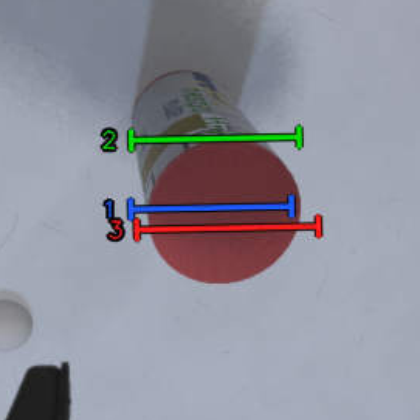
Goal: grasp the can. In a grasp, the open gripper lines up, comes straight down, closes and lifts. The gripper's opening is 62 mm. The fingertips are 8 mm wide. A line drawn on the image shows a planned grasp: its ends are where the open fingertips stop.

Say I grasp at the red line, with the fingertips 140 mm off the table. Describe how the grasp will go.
The fingers miss it, and close on air.
